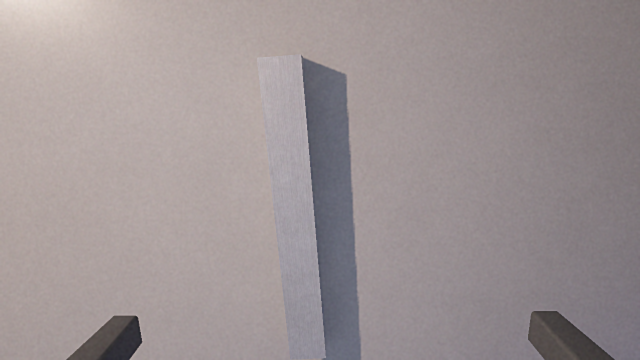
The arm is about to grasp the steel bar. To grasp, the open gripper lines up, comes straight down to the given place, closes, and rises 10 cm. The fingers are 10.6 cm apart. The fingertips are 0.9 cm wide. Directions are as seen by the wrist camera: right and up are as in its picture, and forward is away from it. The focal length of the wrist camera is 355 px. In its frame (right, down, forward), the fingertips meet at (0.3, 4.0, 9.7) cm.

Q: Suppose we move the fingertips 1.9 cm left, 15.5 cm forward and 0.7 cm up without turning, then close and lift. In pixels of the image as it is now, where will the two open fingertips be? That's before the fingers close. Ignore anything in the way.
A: (223, 227) and (372, 225)

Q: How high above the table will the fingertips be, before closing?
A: 2.4 cm

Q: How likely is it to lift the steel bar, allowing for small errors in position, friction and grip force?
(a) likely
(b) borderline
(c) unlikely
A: b

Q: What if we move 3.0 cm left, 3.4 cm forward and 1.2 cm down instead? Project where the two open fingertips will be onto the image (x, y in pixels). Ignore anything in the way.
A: (107, 323) and (392, 320)

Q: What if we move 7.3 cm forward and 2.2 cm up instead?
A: (216, 220) and (438, 216)

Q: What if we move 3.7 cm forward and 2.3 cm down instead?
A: (189, 350) and (471, 347)
